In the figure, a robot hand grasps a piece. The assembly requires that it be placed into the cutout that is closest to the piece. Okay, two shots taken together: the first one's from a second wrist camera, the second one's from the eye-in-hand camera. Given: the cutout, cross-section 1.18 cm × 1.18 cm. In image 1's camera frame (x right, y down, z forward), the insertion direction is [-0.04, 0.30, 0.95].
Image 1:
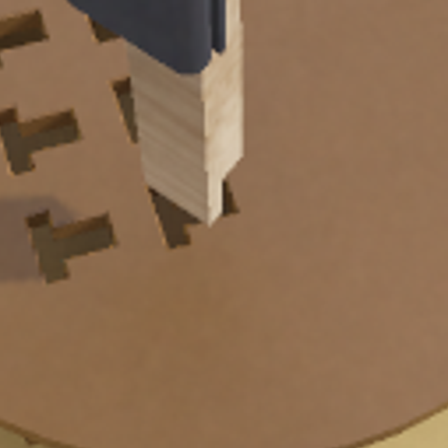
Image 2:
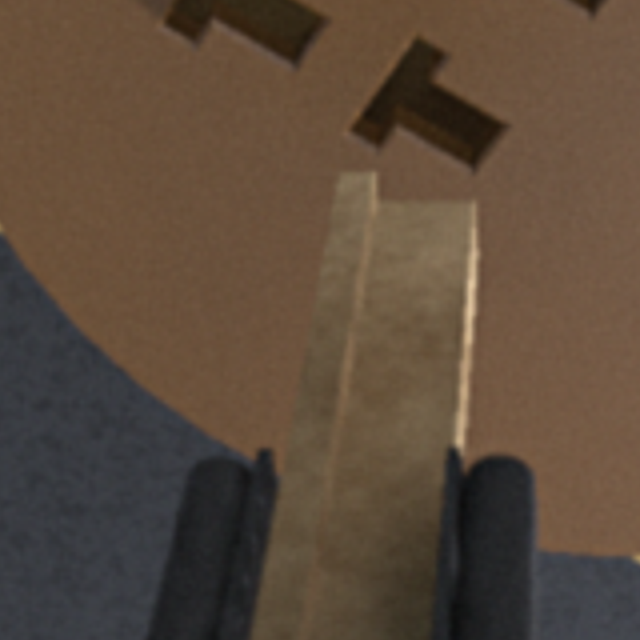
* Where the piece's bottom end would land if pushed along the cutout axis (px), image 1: (200, 225)

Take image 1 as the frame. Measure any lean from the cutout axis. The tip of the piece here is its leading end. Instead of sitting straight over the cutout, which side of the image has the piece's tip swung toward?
Right
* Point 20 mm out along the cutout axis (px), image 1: (195, 136)
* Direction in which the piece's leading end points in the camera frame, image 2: [-0.01, -0.57, 0.82]

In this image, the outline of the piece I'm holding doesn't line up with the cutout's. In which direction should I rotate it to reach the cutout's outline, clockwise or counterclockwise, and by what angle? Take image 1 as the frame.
Clockwise, 36°.

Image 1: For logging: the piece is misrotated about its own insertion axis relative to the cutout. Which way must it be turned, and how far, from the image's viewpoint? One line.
clockwise 36 degrees
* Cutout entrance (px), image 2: (435, 118)
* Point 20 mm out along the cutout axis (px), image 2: (432, 230)
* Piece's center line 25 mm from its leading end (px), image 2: (390, 384)
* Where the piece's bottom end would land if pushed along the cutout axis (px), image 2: (414, 145)
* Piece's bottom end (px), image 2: (410, 225)
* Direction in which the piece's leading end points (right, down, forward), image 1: [0.01, 0.28, 0.96]

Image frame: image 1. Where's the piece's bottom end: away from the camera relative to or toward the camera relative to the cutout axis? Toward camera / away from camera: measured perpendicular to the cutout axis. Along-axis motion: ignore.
Toward

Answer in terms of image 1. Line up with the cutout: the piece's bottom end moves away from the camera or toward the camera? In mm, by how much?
3.4 mm away
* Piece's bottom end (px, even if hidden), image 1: (201, 177)
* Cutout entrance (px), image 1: (194, 205)

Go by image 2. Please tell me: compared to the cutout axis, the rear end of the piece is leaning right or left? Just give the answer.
Left

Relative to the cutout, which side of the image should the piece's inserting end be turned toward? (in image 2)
Left

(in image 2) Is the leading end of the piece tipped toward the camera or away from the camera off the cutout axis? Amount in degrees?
1 degree away
